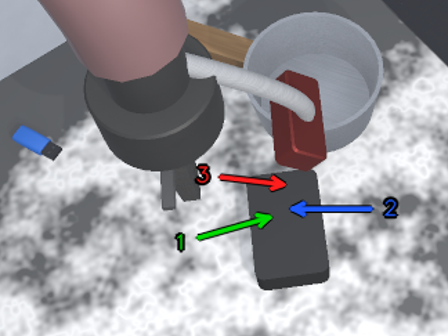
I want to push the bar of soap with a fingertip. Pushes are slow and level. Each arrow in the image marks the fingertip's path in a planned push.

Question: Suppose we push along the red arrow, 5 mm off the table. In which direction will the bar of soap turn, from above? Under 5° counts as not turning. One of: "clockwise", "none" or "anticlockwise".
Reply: clockwise
